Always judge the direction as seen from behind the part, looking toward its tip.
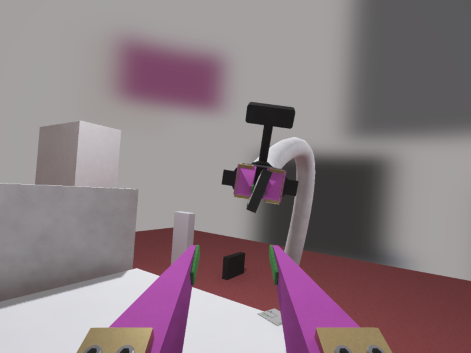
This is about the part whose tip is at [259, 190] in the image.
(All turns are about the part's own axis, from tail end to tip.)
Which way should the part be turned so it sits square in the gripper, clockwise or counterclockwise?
Clockwise
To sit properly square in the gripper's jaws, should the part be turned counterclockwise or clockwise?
Clockwise
